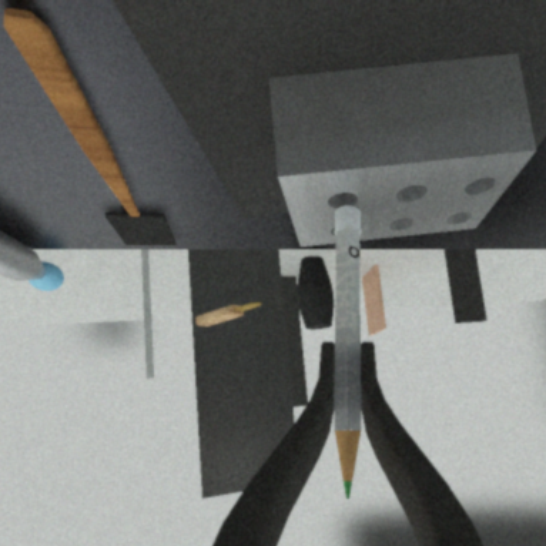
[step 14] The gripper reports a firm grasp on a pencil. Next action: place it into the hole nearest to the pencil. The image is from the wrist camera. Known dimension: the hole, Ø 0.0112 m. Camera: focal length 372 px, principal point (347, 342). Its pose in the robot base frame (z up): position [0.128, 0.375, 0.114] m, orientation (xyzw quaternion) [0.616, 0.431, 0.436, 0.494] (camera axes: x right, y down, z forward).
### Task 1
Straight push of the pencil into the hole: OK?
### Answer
No. Tilt the pencil's back end 6° right and 9° to the far side, pivoting on its leading end. Shift the pencil 1.4 mm left and 5.5 mm to the near side. Then slide it straight in.
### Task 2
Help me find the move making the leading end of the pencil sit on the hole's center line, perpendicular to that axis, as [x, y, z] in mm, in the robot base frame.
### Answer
[-5.6, -0.3, 0.0]
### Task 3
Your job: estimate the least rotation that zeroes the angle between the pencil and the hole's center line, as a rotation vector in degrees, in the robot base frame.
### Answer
[-4, 10, 0]
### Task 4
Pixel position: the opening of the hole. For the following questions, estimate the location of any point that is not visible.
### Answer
(342, 200)
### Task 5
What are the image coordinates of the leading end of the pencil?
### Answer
(347, 211)
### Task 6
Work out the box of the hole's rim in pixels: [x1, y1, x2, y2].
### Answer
[327, 192, 358, 208]
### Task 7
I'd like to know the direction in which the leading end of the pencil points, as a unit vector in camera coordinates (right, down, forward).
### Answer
[0.00, -0.96, 0.28]
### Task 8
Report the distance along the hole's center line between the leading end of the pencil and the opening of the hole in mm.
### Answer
1.6 mm
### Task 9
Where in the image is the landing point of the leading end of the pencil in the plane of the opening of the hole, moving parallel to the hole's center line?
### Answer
(347, 207)
